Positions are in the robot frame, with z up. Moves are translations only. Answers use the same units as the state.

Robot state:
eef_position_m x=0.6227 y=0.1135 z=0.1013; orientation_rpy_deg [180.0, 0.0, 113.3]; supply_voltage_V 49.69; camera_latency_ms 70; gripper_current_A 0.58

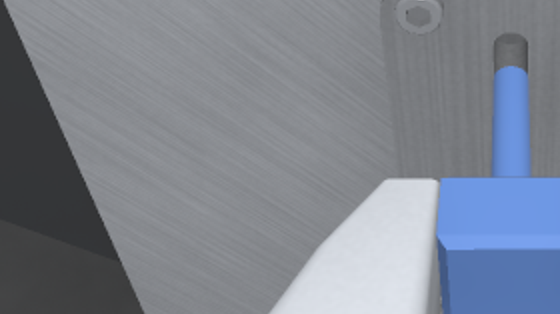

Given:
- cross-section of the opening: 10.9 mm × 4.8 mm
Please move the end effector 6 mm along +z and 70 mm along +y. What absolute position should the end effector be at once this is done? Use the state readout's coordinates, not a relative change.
x=0.6227 y=0.1835 z=0.1073
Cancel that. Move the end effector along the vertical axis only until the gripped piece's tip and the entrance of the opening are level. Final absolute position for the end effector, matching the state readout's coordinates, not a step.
x=0.6227 y=0.1135 z=0.0941
